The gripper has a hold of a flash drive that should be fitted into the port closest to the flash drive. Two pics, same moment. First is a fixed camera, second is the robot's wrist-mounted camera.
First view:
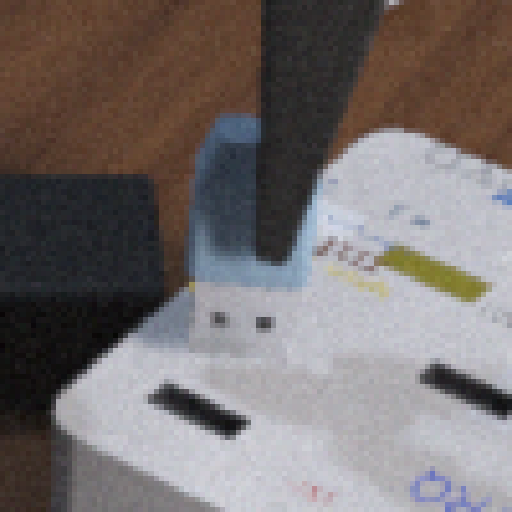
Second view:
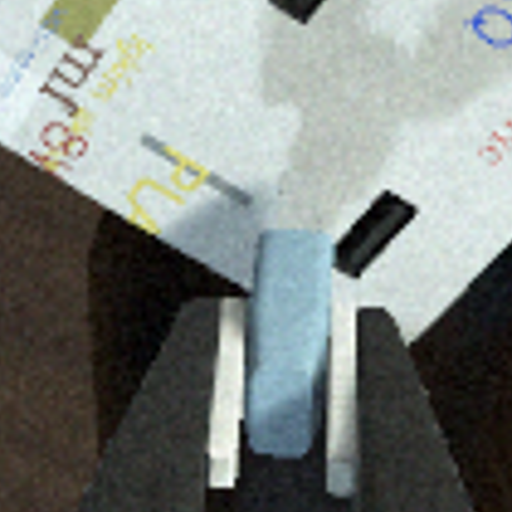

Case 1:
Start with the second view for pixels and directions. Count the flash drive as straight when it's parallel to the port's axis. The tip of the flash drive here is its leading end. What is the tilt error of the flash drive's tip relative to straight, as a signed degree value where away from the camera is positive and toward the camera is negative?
+2°
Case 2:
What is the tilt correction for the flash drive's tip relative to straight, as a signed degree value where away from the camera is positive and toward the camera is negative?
-2°
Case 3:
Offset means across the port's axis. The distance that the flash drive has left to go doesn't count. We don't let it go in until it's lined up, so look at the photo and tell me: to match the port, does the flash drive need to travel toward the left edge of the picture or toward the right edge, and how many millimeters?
Toward the right edge, 7.6 mm
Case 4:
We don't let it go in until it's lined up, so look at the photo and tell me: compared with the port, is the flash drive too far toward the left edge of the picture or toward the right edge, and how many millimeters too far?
Toward the left edge, 7.6 mm
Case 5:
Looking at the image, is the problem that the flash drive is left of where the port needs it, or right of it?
It's left of it.
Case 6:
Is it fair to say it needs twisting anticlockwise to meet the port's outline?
No
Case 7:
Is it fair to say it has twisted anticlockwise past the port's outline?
Yes
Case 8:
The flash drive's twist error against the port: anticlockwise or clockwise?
The twist error is anticlockwise.
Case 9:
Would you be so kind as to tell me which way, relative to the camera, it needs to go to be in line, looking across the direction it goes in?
Away from the camera
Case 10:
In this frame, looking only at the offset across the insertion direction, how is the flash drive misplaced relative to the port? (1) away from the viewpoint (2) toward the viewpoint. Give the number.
2
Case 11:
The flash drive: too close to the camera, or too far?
Too close
